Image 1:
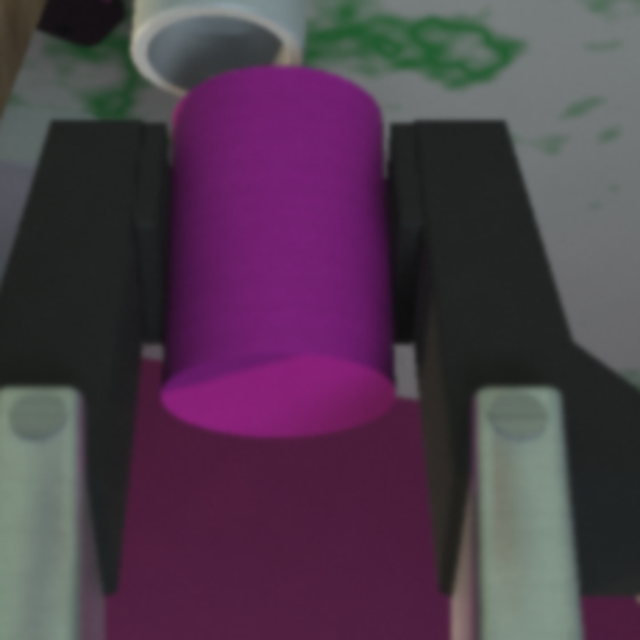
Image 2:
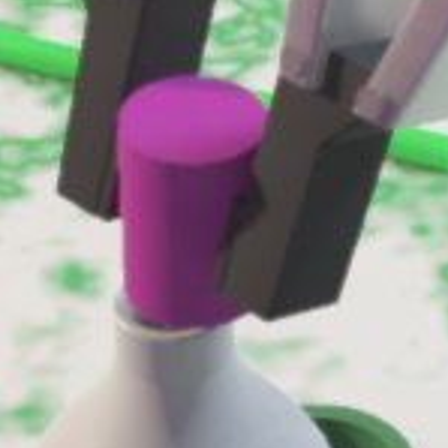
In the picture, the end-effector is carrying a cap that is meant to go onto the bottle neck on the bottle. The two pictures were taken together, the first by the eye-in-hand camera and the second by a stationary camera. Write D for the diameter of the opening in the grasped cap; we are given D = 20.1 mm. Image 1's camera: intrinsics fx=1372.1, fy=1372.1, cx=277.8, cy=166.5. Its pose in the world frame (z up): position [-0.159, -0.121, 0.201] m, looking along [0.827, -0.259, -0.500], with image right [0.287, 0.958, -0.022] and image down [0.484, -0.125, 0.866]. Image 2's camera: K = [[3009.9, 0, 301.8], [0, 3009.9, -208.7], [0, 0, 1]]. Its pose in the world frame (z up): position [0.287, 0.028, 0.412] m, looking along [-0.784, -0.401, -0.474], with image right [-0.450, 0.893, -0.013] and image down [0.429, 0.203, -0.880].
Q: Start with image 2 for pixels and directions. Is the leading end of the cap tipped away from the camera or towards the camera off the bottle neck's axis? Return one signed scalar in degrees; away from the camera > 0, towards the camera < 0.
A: 1.1
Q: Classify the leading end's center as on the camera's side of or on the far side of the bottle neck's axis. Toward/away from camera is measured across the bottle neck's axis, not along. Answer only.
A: camera's side
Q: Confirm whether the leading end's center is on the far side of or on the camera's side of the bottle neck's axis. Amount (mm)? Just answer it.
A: camera's side, 5.7 mm
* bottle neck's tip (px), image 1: (218, 57)
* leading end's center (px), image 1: (277, 122)
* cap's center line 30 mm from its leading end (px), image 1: (278, 386)
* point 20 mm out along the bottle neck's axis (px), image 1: (209, 218)
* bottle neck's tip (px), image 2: (172, 300)
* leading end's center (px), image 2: (196, 283)
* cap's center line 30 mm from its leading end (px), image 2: (193, 125)
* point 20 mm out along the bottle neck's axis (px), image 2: (168, 197)
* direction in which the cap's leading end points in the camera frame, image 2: [-0.01, 0.87, 0.49]
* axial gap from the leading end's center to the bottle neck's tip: 7.6 mm
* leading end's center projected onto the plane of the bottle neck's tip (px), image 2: (197, 322)
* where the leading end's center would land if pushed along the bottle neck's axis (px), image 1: (279, 64)
